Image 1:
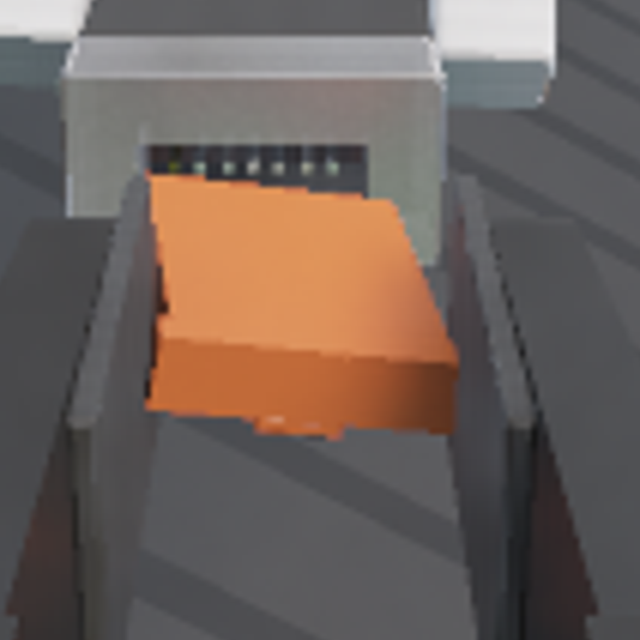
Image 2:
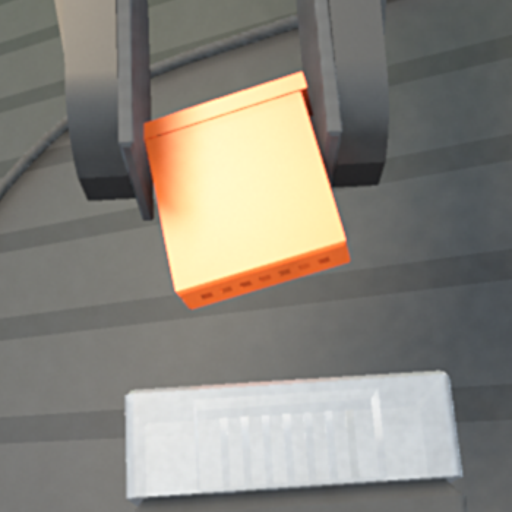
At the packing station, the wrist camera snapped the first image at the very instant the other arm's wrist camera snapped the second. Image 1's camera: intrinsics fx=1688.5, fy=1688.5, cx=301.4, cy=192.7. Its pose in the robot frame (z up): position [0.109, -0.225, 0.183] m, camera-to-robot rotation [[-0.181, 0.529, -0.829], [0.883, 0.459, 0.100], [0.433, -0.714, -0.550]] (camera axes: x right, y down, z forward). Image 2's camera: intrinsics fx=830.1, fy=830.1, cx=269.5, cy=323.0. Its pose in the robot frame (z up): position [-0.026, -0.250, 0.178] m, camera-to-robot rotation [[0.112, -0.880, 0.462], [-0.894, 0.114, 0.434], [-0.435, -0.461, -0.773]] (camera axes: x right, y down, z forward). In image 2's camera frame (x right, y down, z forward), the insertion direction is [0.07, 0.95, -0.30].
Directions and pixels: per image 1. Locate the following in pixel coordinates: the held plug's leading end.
[264, 214]

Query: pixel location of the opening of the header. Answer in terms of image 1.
[252, 174]

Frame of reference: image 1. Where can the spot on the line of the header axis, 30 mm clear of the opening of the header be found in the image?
[238, 365]

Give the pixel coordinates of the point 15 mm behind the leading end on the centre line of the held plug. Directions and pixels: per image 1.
[298, 335]

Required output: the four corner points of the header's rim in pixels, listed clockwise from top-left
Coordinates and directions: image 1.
[136, 145], [368, 145], [367, 203], [138, 203]

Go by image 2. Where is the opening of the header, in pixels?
[285, 399]

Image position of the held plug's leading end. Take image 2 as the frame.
[265, 278]

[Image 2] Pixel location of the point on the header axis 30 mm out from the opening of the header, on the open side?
[264, 124]

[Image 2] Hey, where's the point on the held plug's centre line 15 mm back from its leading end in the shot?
[233, 154]

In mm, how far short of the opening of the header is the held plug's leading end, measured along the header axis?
11.8 mm

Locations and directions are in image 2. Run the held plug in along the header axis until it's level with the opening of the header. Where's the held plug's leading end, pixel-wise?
[273, 395]

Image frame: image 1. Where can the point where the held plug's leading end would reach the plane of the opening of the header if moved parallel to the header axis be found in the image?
[267, 151]

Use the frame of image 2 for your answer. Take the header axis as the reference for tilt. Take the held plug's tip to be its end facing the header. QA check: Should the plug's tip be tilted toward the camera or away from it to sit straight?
The tip should be tilted 6° away from the camera.

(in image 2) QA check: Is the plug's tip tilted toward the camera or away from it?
The tip is tilted 6° toward the camera.

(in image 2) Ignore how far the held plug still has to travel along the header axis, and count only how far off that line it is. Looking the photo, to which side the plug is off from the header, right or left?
Left

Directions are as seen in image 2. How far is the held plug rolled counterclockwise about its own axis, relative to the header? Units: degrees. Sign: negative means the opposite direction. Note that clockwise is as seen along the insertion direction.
-12

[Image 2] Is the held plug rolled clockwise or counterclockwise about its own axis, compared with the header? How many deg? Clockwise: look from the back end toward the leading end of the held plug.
12° clockwise

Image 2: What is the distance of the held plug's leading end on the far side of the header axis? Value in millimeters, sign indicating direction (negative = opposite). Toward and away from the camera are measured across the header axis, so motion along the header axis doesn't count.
-1.9

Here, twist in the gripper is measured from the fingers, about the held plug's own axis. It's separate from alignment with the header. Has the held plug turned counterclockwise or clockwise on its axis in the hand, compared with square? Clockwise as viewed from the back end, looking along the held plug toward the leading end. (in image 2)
clockwise
